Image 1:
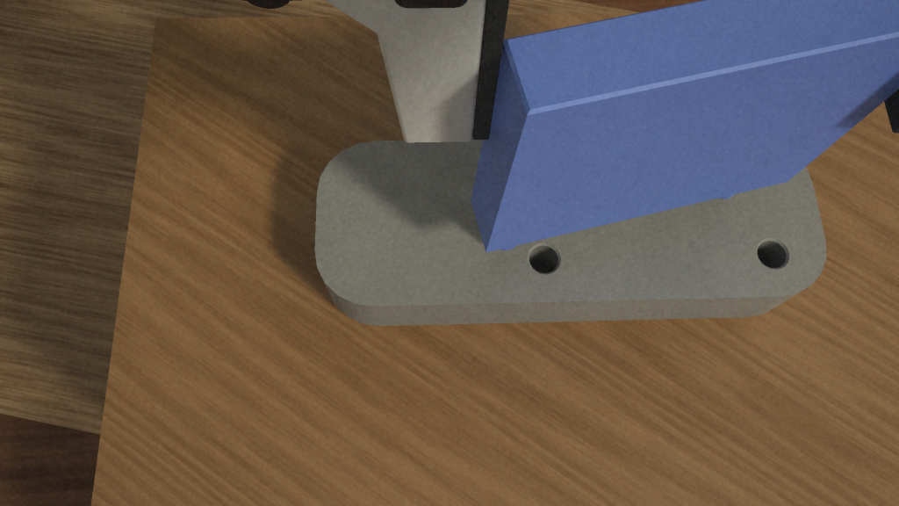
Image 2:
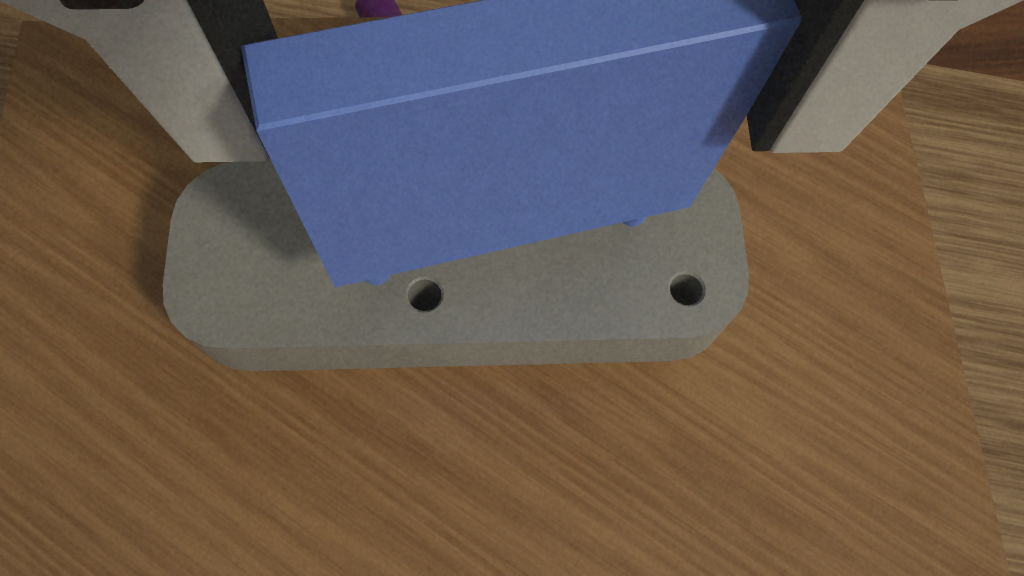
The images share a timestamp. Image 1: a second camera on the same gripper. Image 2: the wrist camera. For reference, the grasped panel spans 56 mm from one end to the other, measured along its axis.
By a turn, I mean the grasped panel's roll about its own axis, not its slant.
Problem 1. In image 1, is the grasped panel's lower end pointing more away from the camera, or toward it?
Away

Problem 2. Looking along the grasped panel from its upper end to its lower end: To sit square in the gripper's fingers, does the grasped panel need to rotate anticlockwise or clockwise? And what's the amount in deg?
13° clockwise

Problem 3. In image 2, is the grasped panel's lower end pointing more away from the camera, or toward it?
Away

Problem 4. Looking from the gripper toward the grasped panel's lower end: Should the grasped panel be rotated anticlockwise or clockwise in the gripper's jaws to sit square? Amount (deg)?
13° clockwise
